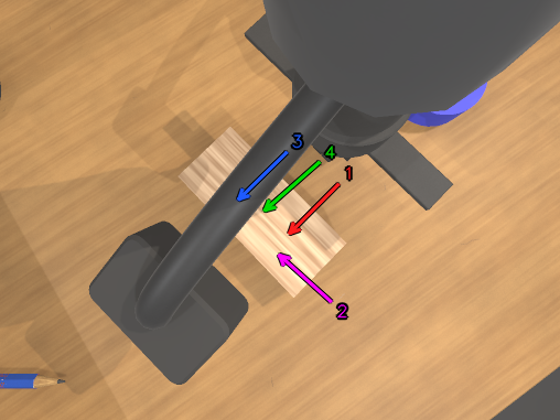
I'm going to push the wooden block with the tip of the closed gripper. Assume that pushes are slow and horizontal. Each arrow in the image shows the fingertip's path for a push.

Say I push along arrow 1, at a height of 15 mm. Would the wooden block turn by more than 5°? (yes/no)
yes
